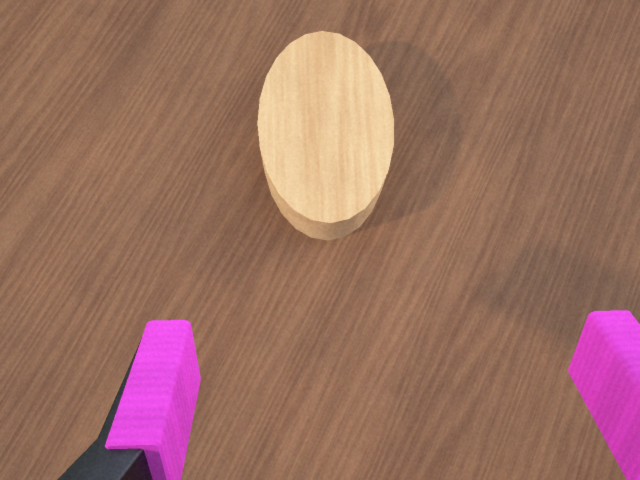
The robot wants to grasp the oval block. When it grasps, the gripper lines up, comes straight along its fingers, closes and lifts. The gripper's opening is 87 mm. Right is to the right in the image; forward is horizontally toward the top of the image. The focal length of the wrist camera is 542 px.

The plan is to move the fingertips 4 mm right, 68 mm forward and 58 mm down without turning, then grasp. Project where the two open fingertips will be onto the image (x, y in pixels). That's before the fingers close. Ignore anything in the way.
(250, 174) and (488, 171)

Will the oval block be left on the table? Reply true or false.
false
